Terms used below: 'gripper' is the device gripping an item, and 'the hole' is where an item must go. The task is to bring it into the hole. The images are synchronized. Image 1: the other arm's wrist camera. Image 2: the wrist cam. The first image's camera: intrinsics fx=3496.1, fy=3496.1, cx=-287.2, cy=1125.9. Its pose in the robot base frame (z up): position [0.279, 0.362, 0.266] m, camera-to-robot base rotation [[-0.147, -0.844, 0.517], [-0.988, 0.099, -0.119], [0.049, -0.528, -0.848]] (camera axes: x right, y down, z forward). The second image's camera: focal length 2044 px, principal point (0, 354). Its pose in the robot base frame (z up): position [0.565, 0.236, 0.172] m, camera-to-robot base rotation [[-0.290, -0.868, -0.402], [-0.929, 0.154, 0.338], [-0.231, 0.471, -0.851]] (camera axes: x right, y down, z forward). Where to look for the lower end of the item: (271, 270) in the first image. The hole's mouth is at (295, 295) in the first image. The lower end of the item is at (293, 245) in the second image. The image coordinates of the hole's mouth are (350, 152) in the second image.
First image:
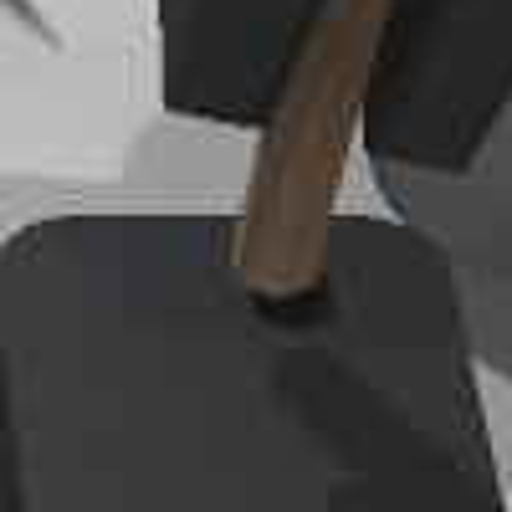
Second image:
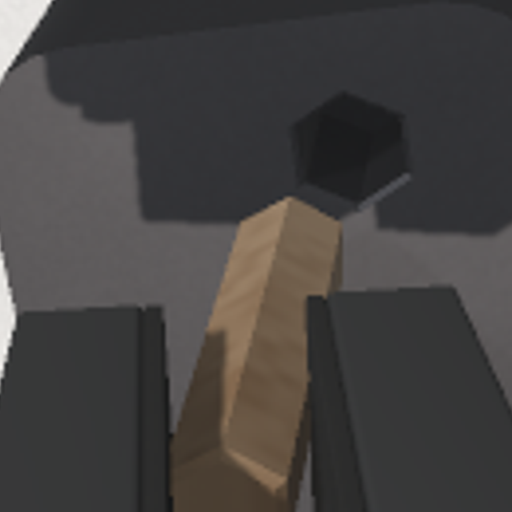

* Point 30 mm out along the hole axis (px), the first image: (360, 45)
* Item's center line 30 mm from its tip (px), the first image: (336, 11)
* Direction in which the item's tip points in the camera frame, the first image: [-0.05, 0.53, 0.85]
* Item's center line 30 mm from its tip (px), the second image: (238, 456)
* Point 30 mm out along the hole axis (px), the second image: (309, 339)
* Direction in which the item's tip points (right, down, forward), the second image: [0.23, -0.47, 0.85]
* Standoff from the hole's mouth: 7 mm
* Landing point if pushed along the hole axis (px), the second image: (303, 206)
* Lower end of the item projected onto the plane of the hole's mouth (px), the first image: (257, 326)
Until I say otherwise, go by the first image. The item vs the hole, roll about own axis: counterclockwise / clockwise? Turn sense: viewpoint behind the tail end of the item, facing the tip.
Clockwise
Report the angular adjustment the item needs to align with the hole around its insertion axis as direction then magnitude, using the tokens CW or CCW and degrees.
CCW 6.1
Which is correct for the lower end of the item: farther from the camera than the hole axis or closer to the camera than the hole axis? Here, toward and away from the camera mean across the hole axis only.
Closer
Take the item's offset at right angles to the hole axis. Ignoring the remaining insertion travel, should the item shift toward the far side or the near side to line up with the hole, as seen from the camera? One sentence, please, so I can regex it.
It should shift toward the far side.
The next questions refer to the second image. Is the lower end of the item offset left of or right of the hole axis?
Left
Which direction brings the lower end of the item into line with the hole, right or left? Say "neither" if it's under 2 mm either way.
Right
